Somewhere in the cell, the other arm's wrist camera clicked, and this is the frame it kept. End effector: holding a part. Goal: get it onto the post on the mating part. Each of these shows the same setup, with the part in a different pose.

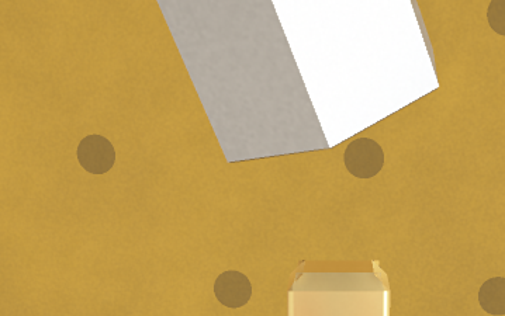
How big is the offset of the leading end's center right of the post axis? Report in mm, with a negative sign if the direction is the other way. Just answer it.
-0.6
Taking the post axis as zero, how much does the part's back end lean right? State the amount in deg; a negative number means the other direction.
-20.6
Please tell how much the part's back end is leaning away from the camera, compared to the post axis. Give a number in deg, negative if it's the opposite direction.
-14.5
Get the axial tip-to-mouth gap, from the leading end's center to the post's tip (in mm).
20.0 mm

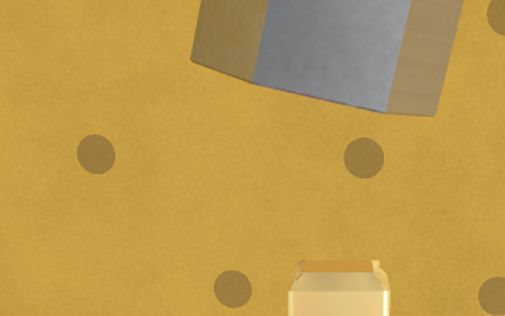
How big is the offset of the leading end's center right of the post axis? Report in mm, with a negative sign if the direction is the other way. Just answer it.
-3.0
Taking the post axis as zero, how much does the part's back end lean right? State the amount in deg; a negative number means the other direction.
12.7
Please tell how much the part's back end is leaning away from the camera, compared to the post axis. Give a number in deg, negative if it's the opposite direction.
-1.2
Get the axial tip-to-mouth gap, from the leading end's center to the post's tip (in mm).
21.9 mm
